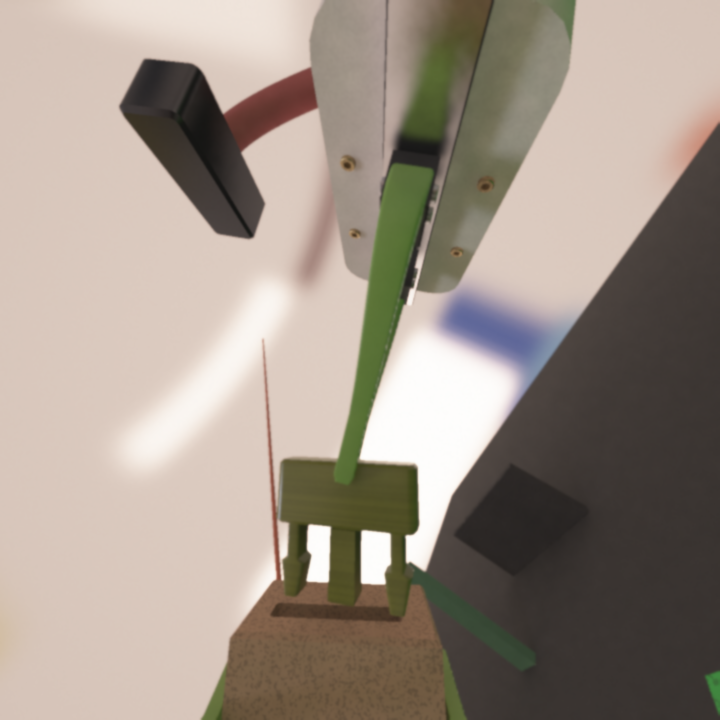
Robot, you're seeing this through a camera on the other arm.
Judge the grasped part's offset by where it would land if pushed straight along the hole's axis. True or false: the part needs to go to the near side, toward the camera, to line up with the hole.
False
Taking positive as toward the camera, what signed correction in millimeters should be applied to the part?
-8.0 mm
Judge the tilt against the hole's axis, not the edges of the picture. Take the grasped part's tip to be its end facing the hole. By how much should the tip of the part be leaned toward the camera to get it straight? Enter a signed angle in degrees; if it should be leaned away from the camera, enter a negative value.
3°
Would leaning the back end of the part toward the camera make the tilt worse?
Yes
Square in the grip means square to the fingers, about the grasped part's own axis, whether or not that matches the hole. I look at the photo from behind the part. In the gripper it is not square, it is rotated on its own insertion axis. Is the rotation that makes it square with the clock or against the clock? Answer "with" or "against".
against
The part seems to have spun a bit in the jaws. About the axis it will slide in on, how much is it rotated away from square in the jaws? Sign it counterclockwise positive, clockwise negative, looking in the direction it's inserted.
-13°
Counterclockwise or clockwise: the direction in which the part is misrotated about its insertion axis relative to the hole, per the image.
clockwise
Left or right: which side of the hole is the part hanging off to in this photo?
right
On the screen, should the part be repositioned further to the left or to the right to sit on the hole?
It should be repositioned further to the left.
